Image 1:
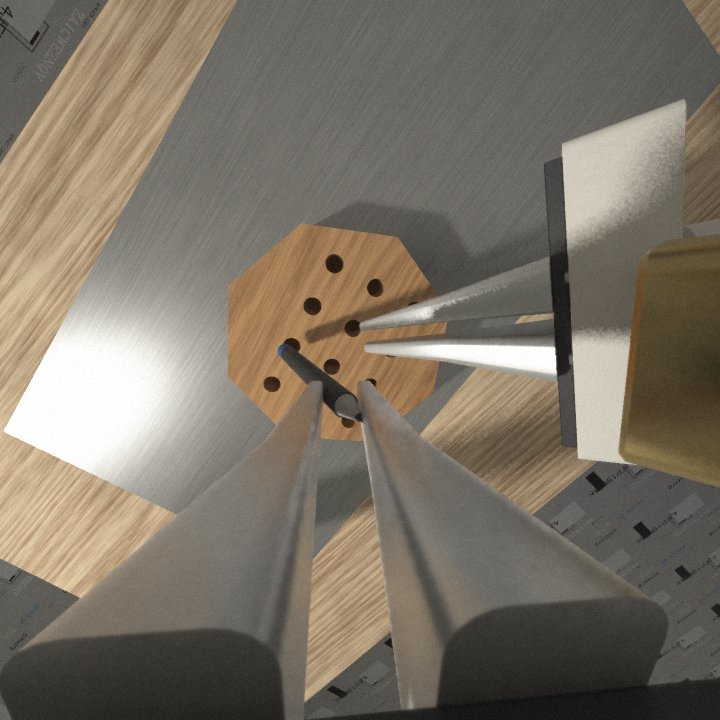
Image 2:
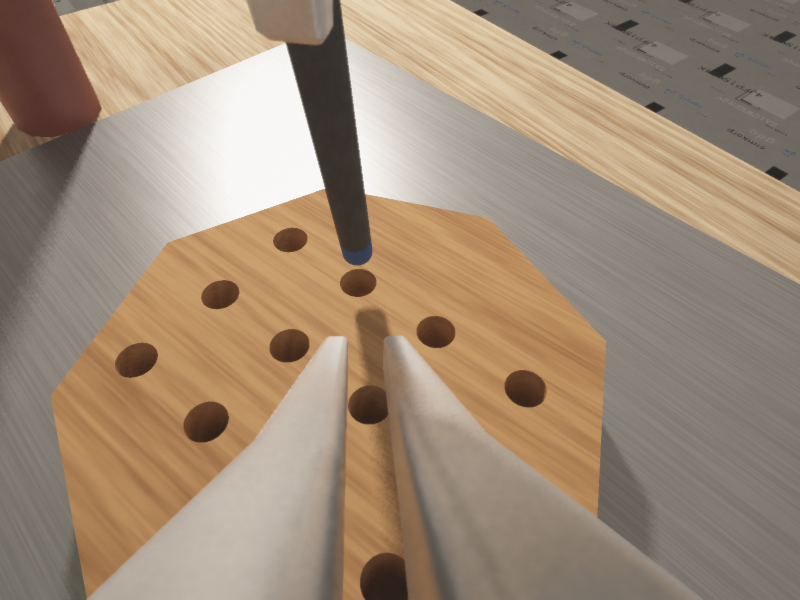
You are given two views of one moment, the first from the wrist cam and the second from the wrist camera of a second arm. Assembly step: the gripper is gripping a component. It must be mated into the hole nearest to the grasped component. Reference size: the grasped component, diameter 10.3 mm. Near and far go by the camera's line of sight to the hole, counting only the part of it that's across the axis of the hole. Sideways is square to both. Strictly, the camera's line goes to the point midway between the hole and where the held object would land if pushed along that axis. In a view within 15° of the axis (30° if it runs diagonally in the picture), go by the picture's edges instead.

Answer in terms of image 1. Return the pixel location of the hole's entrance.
(291, 346)
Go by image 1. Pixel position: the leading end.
(284, 350)
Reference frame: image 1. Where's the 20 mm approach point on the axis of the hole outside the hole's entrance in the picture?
(287, 353)
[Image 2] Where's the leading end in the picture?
(357, 252)
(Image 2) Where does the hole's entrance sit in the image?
(358, 282)
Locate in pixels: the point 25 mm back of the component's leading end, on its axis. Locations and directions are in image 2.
(351, 219)
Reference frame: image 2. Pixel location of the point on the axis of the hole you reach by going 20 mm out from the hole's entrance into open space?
(355, 242)
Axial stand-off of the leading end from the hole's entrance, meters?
0.012 m
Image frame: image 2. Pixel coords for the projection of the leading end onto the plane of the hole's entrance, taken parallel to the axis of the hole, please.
(359, 275)
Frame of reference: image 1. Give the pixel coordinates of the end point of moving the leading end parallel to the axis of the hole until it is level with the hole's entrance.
(287, 346)
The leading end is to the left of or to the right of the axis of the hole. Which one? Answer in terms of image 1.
left
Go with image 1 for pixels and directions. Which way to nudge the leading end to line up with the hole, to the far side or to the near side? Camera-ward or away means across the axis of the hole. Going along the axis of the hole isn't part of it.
near side
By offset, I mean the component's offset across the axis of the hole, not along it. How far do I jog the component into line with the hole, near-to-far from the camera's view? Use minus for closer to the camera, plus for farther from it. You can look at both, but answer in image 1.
-2 mm
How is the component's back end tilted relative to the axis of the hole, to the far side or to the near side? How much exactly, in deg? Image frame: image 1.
13 degrees to the near side
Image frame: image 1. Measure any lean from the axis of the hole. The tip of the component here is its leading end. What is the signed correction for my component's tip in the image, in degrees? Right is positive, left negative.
15°
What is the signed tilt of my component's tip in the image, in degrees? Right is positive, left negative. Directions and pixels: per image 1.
-15°
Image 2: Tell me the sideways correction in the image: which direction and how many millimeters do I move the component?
Left, 1 mm
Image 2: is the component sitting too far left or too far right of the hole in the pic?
too far right
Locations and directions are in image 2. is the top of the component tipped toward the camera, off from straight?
yes
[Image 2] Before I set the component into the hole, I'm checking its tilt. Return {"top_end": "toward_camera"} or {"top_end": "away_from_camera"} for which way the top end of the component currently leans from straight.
{"top_end": "toward_camera"}
